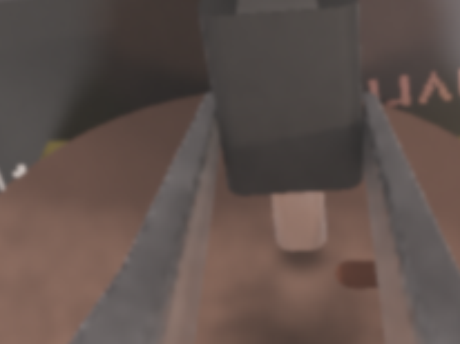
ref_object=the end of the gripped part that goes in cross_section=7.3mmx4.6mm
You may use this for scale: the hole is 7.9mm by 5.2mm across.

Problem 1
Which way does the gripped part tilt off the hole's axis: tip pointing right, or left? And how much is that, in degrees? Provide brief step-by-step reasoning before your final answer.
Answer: Tip at (301,239)
30 mm back along its center line: (284,58)
If it were straight, that would be at (299,62)
The difference has a component of 15.3 px left
At about 7.79 px/mm, that's 15.3 / 7.79 = 2.0 mm
Its tail end leans asin(2.0 / 30) = 4° that way, so its tip points right
=> 4 degrees right
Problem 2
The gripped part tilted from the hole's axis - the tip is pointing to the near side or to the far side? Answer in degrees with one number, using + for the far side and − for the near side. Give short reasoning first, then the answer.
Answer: Tip at (301,239)
30 mm back along its center line: (284,58)
If it were straight, that would be at (299,62)
The difference has a component of 4.6 px to the far side
At about 4.02 px/mm, that's 4.6 / 4.02 = 1.1 mm
Its tail end leans asin(1.1 / 30) = 2° that way, so its tip points to the near side
=> -2
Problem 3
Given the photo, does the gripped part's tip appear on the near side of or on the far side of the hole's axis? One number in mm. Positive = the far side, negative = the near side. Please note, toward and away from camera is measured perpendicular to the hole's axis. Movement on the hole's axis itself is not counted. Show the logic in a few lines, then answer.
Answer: Tip at (301,239), hole at (363,273)
Gap along the axis ≈ 1.9 mm
Pushed straight in, it lands at (301,249)
Its miss has a component of 22.5 px to the far side
Scale that way ≈ 5.33 px/mm
Offset = 22.5 / 5.33 = 4.2 mm
=> 4.2
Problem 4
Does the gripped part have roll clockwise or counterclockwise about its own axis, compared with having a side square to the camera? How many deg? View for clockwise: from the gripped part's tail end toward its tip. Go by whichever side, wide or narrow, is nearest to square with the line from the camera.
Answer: 3 degrees clockwise
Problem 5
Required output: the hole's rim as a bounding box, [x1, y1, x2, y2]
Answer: [335, 259, 391, 288]
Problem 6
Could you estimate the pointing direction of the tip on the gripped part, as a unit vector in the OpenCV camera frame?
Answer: [0.08, 0.91, 0.40]
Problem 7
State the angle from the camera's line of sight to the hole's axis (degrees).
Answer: 43
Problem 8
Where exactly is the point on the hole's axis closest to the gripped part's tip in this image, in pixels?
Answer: (363,264)
